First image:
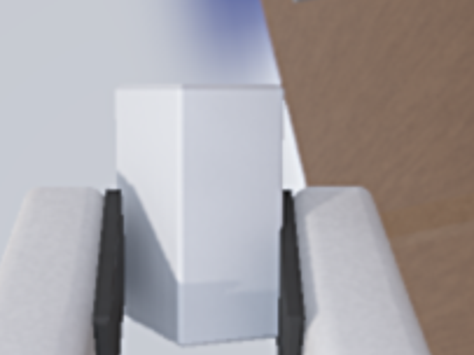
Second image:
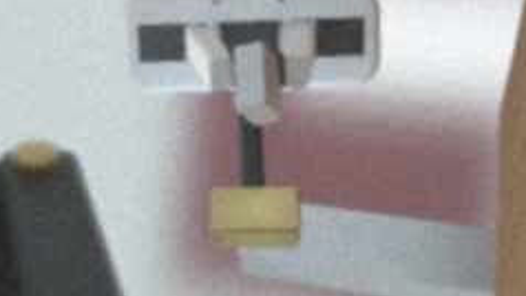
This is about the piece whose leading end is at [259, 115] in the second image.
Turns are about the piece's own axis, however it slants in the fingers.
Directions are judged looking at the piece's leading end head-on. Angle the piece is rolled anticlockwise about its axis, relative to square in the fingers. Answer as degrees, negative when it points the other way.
24
